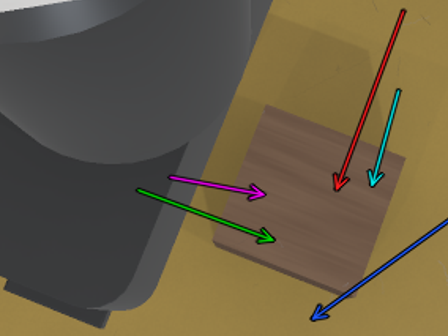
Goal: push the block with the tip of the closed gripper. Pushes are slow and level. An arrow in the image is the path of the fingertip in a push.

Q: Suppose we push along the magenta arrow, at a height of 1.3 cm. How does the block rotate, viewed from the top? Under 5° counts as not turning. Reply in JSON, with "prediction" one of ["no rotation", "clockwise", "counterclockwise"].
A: {"prediction": "no rotation"}
